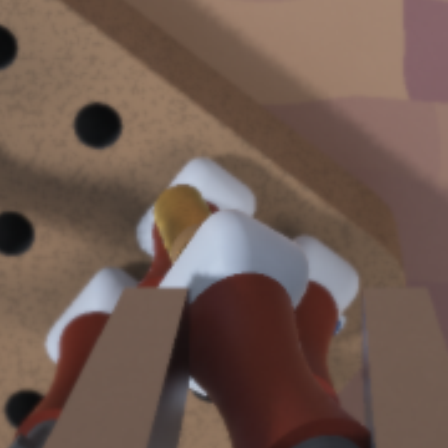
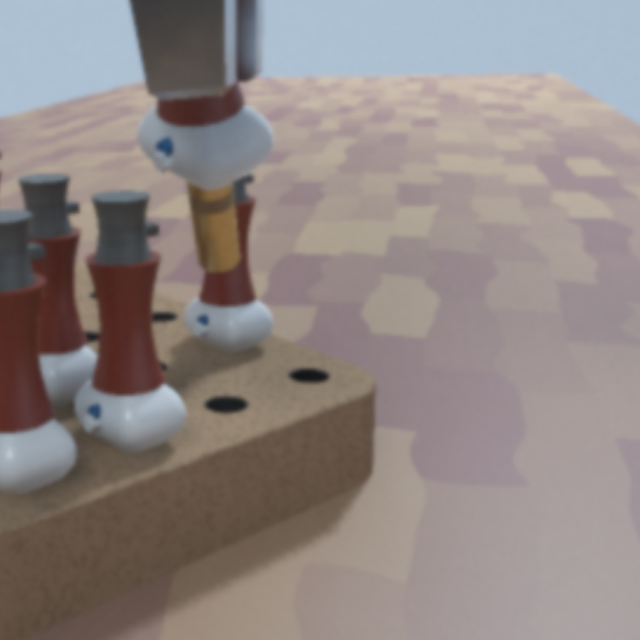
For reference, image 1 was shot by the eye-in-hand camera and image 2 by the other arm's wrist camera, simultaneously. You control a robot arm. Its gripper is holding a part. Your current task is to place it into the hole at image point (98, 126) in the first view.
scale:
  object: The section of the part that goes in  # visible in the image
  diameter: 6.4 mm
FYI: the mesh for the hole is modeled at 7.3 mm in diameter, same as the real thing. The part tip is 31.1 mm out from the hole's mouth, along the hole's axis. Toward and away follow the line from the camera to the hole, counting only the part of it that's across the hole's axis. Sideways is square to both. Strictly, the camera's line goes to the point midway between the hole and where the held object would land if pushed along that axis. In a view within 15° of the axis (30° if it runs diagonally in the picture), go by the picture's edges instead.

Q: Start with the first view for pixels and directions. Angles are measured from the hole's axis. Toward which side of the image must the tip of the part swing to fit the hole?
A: Right
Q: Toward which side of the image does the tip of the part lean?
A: Left
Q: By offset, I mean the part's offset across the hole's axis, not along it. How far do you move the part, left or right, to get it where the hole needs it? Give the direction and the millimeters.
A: 14.9 mm left
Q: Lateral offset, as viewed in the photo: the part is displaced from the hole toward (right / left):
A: Right
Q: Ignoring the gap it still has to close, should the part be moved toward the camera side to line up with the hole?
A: No
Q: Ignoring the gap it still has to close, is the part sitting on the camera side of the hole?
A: Yes
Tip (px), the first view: (178, 207)
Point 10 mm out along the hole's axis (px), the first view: (81, 153)
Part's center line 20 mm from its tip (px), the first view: (221, 298)
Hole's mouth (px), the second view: (226, 404)
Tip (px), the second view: (218, 260)
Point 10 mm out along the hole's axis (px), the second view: (225, 350)
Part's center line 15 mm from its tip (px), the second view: (208, 173)
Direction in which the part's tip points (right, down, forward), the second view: [0.14, 0.80, 0.58]
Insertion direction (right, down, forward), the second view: [0.03, 0.96, 0.26]
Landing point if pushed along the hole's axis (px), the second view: (221, 450)
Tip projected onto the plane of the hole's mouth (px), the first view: (209, 110)
